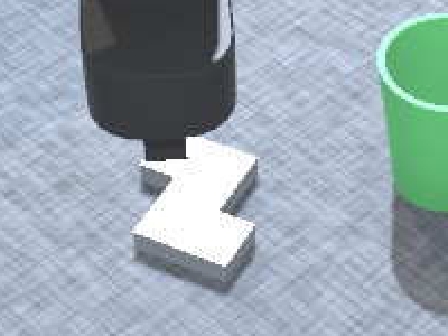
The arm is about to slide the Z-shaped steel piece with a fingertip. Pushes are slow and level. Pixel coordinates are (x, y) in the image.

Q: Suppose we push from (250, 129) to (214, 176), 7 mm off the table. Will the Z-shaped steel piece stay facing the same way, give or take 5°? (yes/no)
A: yes
